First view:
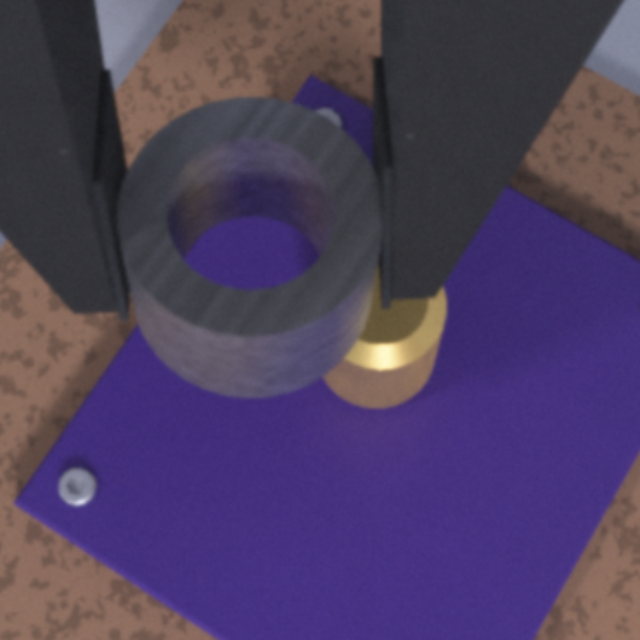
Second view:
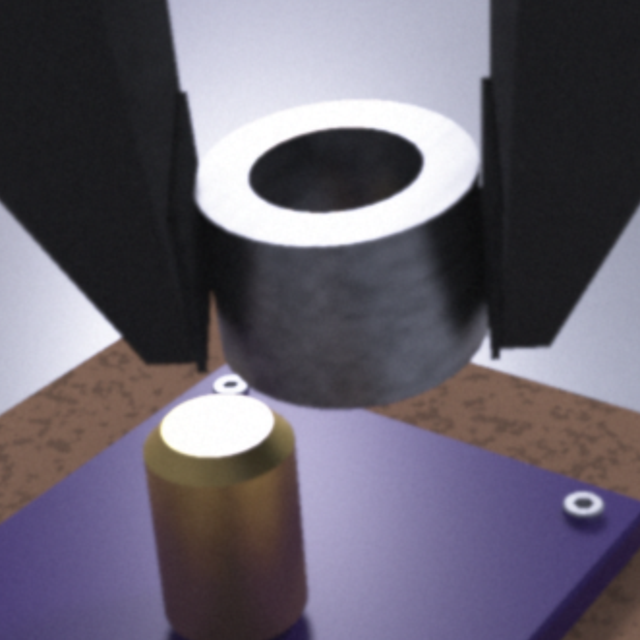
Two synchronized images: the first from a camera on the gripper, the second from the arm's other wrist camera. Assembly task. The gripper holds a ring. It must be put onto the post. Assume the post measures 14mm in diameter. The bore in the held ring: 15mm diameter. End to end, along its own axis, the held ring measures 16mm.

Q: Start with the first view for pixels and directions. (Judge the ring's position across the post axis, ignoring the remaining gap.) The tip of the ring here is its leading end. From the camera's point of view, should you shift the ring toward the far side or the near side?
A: The far side
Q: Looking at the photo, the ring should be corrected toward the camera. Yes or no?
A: No
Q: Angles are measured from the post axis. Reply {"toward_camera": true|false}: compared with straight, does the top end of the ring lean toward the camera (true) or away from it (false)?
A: {"toward_camera": false}
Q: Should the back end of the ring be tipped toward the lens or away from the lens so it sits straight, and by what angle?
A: Toward the lens, 5°
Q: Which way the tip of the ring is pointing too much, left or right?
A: It points too much to the left.
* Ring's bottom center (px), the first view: (252, 285)
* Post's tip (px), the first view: (380, 299)
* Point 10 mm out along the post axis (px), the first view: (384, 269)
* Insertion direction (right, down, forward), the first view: [0.03, 0.33, 0.94]
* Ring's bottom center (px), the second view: (355, 329)
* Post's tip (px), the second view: (217, 424)
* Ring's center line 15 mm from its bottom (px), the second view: (337, 182)
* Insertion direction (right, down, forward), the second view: [0.05, 0.88, 0.47]
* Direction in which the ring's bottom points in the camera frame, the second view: [0.09, 0.83, 0.55]
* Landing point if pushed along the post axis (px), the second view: (360, 414)
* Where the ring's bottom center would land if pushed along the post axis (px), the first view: (256, 310)
